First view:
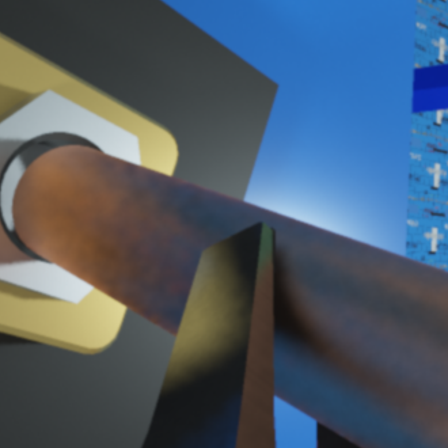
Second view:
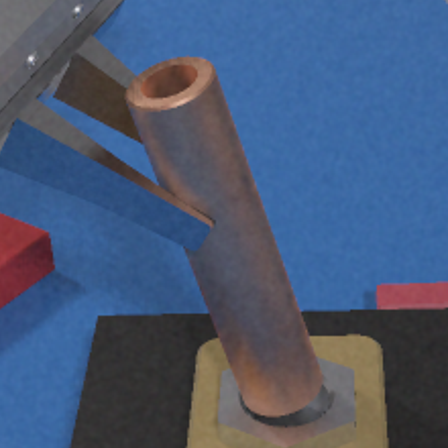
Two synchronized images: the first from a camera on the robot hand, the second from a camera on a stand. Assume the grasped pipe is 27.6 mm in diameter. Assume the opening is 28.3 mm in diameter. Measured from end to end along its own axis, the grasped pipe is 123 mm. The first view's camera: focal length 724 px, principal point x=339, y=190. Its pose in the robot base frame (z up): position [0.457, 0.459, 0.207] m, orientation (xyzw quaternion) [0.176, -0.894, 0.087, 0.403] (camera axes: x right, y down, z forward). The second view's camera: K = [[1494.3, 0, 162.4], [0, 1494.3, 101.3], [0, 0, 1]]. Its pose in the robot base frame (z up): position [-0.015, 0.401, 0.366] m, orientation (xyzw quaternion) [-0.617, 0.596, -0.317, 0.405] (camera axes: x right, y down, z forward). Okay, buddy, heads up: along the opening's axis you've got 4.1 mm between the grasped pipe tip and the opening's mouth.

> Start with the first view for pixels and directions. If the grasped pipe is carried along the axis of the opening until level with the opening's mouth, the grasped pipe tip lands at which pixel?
x=62, y=202
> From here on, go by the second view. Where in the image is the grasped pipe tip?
x=282, y=385
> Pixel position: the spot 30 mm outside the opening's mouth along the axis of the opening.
x=281, y=322
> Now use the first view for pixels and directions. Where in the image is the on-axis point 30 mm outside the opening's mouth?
x=133, y=197
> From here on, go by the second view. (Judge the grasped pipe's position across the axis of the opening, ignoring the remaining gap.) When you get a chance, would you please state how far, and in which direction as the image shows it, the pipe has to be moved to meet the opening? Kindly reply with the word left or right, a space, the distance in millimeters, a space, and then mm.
right 1.2 mm
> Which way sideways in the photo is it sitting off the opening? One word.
left
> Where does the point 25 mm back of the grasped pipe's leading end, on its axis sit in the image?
x=261, y=330
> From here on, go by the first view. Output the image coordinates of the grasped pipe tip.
x=70, y=202
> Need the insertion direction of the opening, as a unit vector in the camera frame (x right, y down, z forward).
[-0.75, 0.01, 0.66]
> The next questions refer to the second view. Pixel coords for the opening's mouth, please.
x=286, y=395
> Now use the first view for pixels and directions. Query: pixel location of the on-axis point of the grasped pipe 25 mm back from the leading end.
x=126, y=228
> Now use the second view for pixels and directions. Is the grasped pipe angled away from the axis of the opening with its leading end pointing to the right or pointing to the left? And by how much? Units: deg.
Right, 12 deg
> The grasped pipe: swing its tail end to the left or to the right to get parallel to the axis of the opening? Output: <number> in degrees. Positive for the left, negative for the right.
-12
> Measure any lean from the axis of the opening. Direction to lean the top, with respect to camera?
Away from the camera.
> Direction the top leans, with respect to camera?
Toward the camera.
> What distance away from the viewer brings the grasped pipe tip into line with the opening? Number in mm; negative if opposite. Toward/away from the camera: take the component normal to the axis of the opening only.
0.1
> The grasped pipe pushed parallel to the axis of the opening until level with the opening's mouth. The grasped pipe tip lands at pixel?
x=283, y=395
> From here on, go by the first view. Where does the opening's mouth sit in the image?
x=63, y=197
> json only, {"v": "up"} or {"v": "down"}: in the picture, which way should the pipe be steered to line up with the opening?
{"v": "up"}
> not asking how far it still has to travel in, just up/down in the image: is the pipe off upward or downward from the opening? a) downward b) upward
a
